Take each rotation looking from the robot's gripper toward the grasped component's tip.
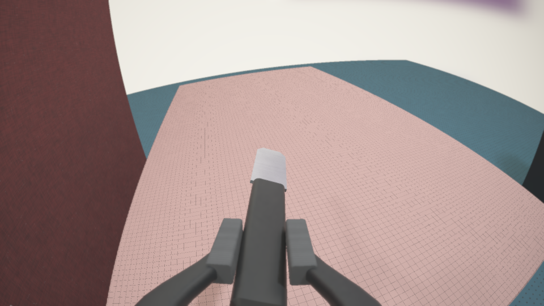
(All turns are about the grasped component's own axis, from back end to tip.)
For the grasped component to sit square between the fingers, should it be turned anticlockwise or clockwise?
Anticlockwise
